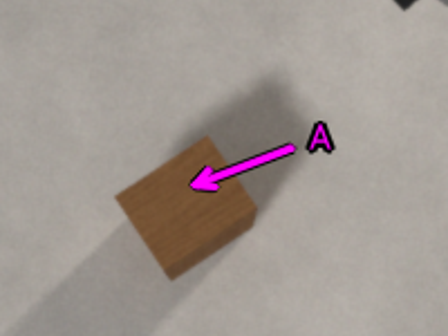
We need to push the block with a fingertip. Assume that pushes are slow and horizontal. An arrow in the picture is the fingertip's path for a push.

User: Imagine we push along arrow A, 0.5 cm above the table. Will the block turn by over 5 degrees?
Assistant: Yes.
